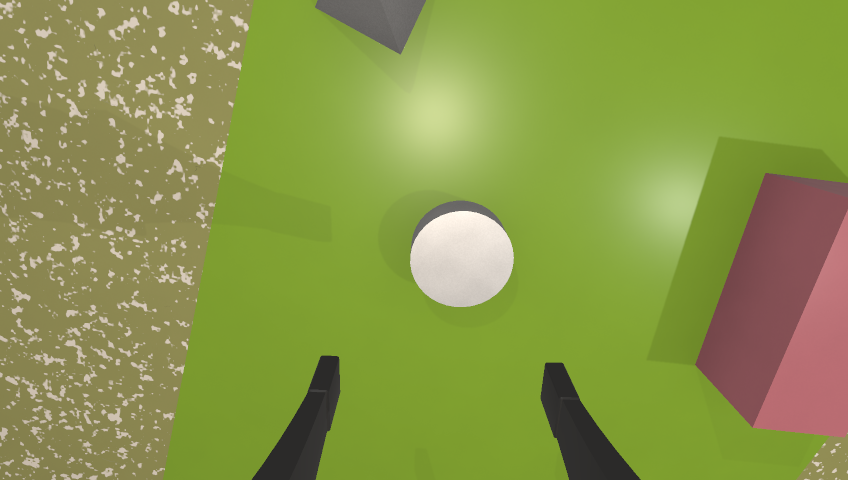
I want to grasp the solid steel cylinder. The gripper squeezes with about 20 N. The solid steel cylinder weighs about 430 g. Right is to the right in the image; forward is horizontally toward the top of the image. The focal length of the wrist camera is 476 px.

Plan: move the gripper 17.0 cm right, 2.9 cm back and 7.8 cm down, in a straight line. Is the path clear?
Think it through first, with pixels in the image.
Path of the gripper's tip: [441, 377] to [743, 337]
Height above the table: 11.1 cm to 3.3 cm
After 14.2 cm, a finger hits the block at [779, 365].
Answer: No.

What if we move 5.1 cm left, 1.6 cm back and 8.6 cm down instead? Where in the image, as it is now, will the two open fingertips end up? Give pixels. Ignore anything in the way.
[276, 305] and [413, 309]

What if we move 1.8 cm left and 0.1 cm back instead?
[293, 377] and [495, 383]
